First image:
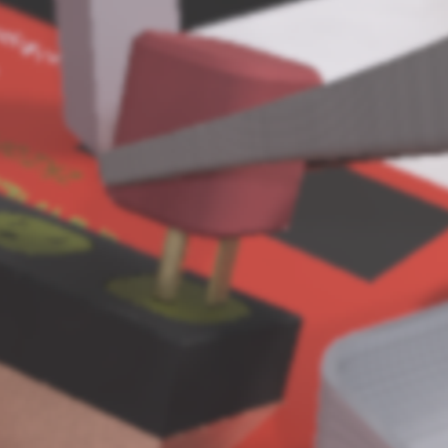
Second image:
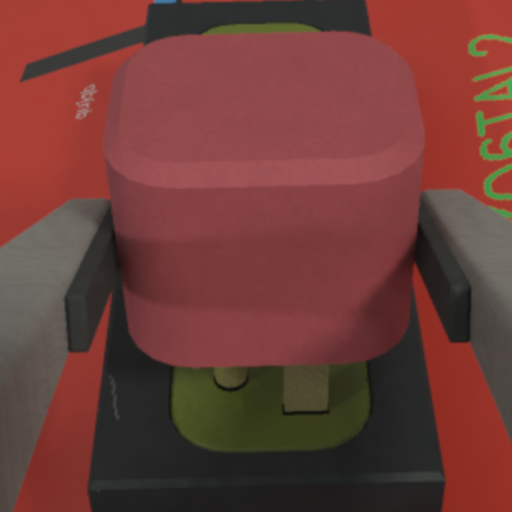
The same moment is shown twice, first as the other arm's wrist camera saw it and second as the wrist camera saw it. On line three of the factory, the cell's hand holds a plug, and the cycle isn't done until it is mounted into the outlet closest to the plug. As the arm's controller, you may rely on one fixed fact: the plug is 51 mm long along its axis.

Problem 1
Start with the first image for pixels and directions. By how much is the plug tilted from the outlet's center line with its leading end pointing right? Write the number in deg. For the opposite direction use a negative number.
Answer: 0

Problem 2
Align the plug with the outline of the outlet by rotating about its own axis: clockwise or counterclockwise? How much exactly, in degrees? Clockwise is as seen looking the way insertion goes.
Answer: 0°
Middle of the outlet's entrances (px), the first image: (179, 297)
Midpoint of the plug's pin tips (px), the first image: (179, 296)
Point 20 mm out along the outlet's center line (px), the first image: (198, 205)
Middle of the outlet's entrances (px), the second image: (270, 377)
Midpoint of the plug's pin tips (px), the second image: (270, 376)
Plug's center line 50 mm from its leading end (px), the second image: (263, 100)
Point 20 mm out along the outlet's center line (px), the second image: (267, 280)
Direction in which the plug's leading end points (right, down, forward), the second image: [0.02, 0.76, 0.65]
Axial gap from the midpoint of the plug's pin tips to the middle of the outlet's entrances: 0.1 mm
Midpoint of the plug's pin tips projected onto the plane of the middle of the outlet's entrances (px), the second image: (270, 377)
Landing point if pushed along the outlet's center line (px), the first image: (179, 297)
